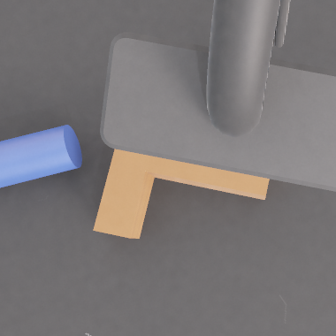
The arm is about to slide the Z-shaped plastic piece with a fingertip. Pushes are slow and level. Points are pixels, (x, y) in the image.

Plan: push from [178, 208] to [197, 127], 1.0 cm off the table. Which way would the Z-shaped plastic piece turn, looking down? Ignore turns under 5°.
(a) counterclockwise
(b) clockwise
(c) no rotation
b
